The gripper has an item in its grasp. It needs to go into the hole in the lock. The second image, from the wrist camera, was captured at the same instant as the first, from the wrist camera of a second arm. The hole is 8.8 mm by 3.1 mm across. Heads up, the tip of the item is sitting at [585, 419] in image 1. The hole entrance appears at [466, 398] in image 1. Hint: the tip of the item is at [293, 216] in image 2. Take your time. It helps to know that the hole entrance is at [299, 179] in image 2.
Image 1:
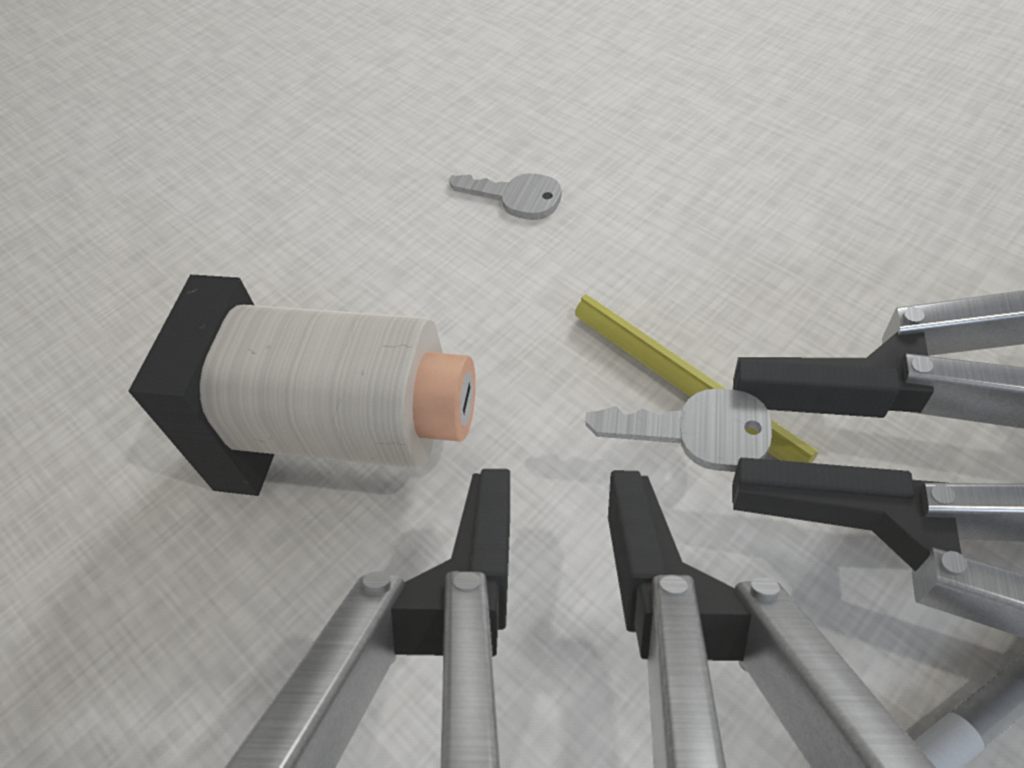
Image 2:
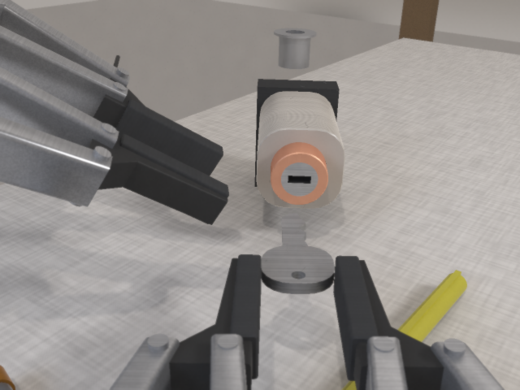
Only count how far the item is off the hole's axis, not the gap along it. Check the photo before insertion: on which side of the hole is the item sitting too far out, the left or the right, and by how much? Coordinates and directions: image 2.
The left, 3.0 mm

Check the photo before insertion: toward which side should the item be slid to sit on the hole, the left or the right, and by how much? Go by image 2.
The right, 3.0 mm
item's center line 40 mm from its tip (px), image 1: [754, 431]
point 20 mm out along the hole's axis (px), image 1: [544, 405]
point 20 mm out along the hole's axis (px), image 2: [301, 202]

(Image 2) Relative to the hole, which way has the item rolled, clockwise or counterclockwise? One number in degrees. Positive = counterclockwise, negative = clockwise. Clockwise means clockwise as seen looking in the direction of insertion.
+1
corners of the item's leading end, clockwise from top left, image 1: [586, 412], [586, 417], [585, 425], [585, 420]
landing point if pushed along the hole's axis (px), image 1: [464, 408]
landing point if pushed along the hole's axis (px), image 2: [291, 178]
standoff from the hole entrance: 30.8 mm
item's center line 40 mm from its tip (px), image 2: [298, 281]

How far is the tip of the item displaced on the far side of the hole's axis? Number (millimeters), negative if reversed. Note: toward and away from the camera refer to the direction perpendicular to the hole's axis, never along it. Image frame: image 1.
-1.8

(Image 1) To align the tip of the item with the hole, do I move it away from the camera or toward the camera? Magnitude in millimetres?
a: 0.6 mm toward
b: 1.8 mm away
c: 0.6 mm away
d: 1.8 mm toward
b

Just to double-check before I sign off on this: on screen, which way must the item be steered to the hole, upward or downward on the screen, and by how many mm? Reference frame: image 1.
Upward, 2.5 mm
